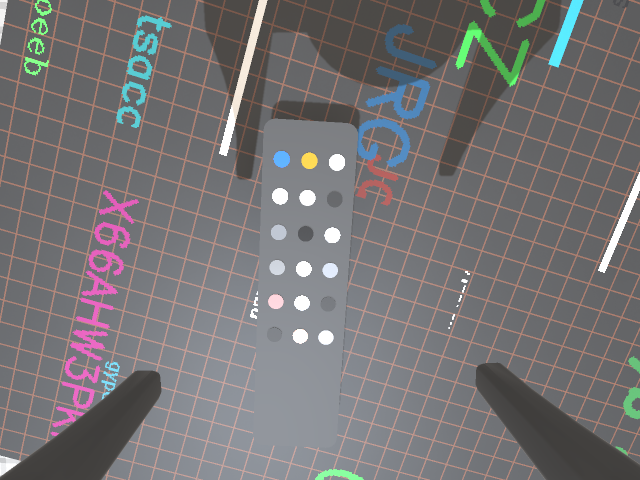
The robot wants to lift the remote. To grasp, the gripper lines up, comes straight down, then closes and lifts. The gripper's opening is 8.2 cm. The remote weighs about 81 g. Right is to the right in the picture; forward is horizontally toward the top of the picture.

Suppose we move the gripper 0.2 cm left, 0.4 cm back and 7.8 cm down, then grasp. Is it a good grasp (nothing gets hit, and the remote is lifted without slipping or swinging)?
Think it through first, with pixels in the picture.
Open fingertips: (226, 302) and (399, 298)
Their height above the table: 1.1 cm
Way in: clear.
The fingers overlap it by 0.6 cm from their tips.
Width at the pads: 4.0 cm
Once gripped, the pads press on it head-on.
Weight: about 81 g
Center of mass: (303, 289), 0.4 cm horizontally from the middle of where it's gripped
The pads can hold that.
Answer: Yes
